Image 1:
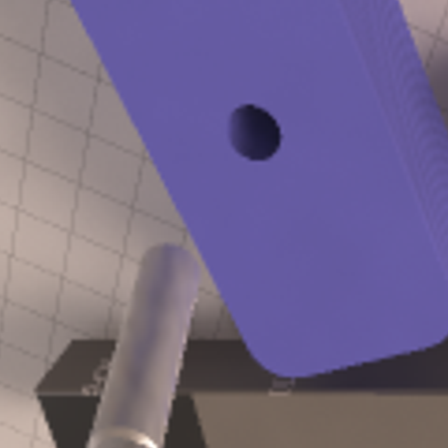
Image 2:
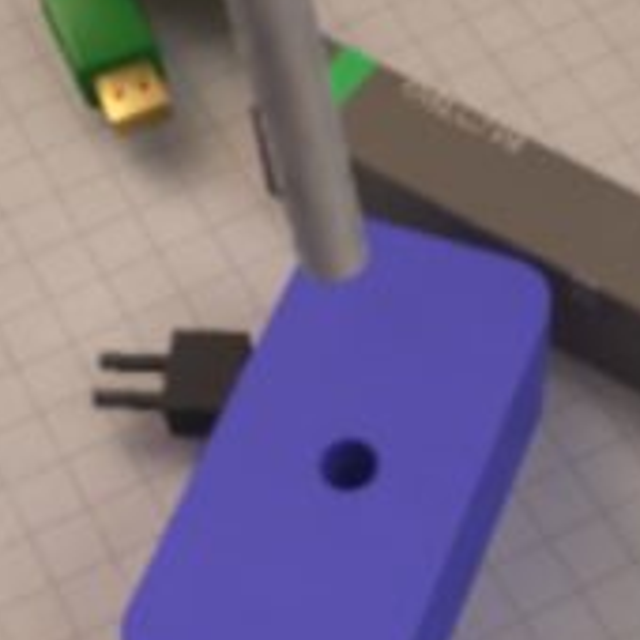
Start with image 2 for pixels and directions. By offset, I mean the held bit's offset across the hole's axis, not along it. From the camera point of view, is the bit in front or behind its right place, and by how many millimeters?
Behind, 2.0 mm
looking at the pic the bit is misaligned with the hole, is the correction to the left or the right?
to the left
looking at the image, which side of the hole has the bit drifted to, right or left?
right
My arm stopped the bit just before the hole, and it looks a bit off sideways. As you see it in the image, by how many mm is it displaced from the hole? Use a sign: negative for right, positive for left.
-2.6 mm
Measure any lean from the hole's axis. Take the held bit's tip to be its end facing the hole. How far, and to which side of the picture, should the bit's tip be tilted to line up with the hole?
4° to the left
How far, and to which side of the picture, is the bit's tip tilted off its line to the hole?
4° to the right
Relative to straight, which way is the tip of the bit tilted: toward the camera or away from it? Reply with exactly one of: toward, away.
toward
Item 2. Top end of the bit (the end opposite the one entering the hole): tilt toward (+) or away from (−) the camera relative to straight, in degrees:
-11°
